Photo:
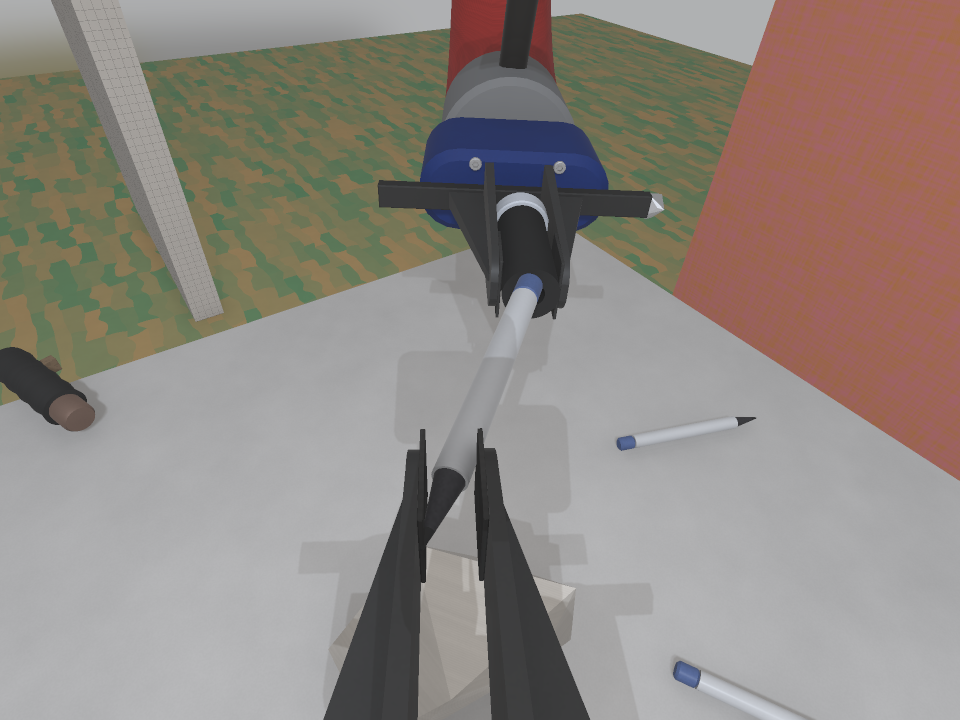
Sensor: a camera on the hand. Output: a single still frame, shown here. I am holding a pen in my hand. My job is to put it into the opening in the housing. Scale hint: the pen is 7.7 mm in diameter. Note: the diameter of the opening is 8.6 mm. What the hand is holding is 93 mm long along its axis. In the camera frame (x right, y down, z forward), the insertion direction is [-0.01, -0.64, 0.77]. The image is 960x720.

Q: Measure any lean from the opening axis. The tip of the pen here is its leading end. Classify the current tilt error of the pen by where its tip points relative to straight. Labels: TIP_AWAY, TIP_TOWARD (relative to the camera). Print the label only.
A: TIP_AWAY
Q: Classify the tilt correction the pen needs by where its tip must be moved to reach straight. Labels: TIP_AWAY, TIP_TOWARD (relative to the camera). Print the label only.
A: TIP_TOWARD
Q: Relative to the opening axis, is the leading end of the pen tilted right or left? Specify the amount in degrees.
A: 16.4° right
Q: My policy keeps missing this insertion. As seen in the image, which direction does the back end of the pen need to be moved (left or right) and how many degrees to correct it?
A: Right, 16.4 degrees
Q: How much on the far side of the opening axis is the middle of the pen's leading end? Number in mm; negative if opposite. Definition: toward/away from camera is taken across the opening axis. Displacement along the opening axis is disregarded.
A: -4.8
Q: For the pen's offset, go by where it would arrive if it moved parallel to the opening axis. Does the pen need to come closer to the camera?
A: No.
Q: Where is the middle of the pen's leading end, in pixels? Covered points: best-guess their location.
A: (530, 283)
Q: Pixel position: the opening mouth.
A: (531, 294)
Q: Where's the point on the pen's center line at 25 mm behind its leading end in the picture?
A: (511, 330)
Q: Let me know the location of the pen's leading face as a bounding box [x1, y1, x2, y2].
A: [521, 274, 540, 291]
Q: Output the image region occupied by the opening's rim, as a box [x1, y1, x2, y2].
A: [517, 282, 544, 306]
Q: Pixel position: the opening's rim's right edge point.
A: (544, 292)
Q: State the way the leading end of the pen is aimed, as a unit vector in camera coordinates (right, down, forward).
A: [0.28, -0.61, 0.75]
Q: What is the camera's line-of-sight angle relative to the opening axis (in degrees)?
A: 33.6
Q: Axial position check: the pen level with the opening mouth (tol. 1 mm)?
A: yes
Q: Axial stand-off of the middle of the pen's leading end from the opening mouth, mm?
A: 1.0 mm
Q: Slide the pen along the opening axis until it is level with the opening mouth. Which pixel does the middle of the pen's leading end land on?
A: (530, 281)
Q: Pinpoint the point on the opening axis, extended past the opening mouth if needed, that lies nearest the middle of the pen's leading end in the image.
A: (531, 296)
